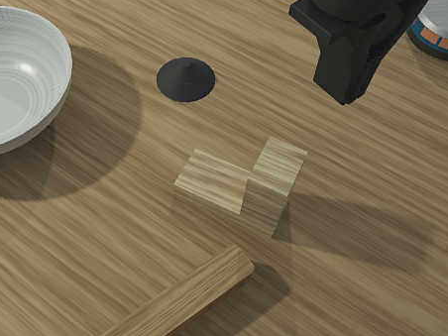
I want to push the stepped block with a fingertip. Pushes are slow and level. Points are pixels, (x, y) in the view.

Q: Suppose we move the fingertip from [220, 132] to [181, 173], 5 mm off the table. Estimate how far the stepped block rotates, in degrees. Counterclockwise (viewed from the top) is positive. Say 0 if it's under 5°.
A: 29
